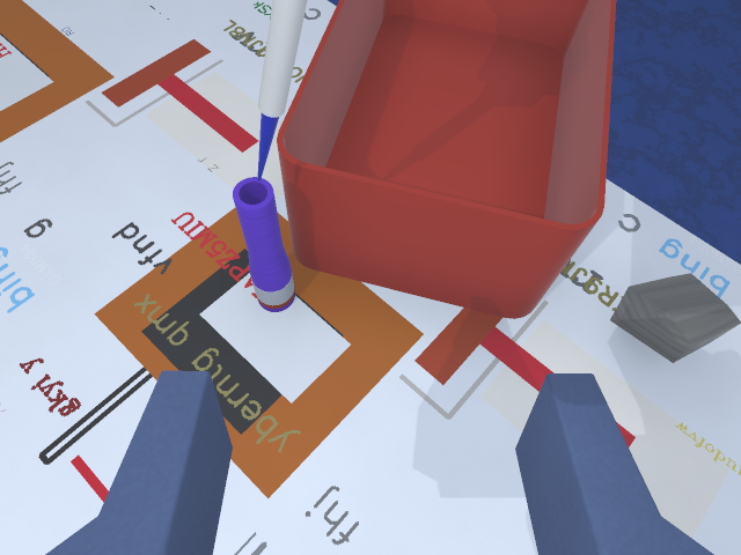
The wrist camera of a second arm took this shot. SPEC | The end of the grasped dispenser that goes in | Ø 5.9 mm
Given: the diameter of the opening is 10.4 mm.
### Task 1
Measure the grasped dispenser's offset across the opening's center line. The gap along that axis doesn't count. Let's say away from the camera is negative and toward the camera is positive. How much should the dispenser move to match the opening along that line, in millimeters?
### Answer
+1.1 mm
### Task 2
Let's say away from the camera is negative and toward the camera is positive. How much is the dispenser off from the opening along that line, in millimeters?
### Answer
-1.1 mm
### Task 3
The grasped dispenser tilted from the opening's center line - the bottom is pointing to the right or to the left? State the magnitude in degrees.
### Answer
Left, 13 degrees
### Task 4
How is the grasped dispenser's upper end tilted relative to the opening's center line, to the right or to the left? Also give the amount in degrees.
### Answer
Right, 13 degrees
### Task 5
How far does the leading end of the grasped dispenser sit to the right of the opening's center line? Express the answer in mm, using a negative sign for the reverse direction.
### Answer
3.1
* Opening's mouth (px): (253, 193)
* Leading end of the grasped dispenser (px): (259, 179)
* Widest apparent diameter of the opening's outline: 29 px
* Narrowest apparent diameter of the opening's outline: 23 px
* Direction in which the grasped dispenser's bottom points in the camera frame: [-0.28, 0.46, 0.84]
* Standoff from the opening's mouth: 5.6 mm
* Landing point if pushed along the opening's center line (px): (261, 189)
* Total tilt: 13 degrees
